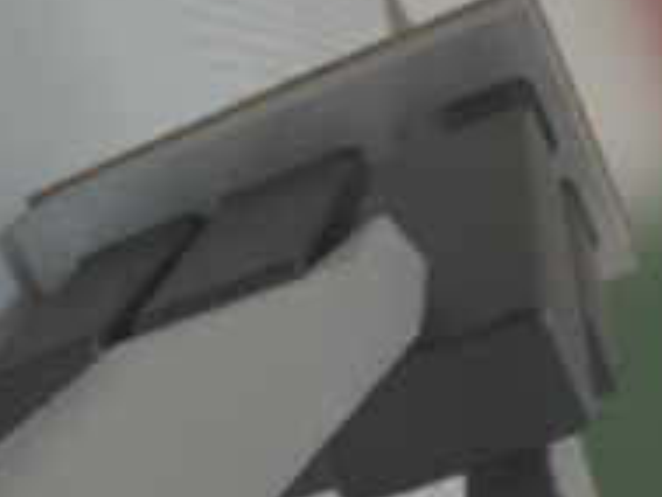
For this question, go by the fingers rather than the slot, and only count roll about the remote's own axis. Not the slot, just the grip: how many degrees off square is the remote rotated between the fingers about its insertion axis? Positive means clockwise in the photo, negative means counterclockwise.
16.2°
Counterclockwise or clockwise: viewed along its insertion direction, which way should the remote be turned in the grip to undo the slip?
It should be turned counterclockwise in the grip.
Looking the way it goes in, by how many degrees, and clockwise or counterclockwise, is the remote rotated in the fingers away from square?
It's rotated 16.2° clockwise away from square.
